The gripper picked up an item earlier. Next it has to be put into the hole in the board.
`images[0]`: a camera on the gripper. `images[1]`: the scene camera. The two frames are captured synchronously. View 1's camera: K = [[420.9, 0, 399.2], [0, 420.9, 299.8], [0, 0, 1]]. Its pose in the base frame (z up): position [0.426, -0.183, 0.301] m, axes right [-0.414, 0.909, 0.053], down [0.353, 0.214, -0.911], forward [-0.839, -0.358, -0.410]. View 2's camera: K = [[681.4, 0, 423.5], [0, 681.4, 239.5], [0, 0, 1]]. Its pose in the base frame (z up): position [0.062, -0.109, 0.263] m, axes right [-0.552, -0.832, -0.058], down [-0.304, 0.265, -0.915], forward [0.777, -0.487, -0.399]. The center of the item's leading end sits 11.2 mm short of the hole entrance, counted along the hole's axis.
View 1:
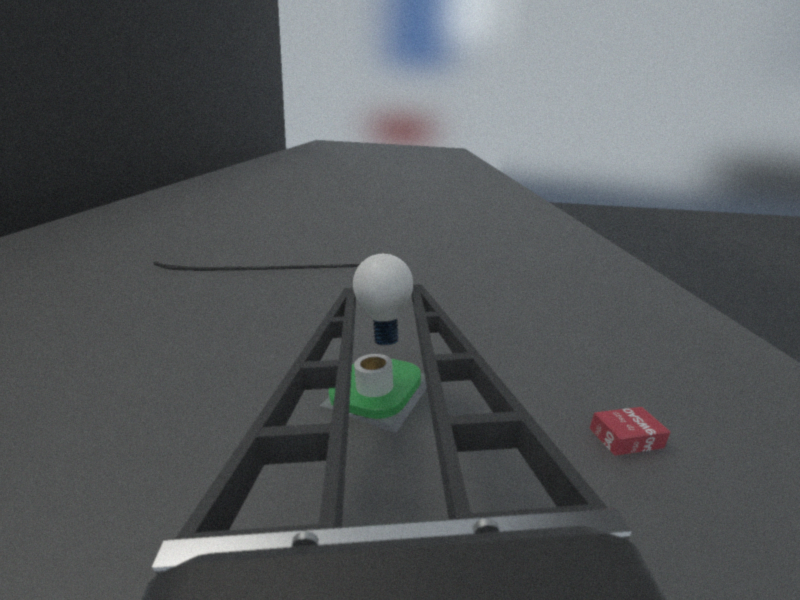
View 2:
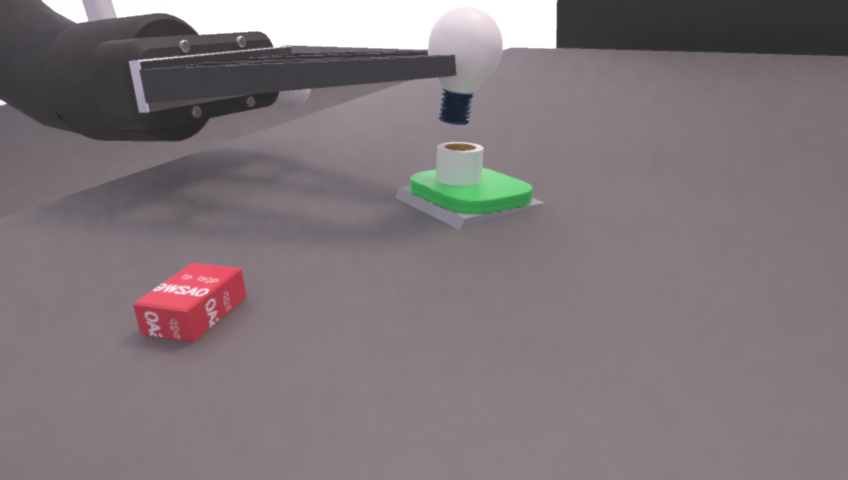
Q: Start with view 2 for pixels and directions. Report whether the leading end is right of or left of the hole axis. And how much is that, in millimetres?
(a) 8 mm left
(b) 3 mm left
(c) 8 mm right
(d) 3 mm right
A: b
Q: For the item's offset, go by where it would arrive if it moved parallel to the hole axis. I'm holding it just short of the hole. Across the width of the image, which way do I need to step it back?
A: To the right.
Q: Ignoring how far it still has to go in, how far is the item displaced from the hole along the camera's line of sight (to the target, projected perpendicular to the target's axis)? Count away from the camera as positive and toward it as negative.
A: -6 mm
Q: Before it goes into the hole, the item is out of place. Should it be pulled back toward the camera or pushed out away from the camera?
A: Pushed out
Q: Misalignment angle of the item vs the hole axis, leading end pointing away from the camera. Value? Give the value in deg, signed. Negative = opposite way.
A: 3
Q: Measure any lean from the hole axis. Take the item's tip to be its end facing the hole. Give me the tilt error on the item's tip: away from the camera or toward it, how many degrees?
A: Away from the camera, 3°
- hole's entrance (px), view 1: (373, 363)
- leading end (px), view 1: (386, 341)
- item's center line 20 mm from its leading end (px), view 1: (384, 300)
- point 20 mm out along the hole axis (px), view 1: (370, 325)
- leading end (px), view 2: (453, 121)
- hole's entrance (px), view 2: (460, 147)
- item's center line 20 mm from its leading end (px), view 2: (461, 67)
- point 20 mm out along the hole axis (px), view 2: (462, 95)
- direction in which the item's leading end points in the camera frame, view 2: [-0.14, 0.91, 0.40]
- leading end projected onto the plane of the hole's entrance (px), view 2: (452, 150)
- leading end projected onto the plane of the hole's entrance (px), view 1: (387, 362)
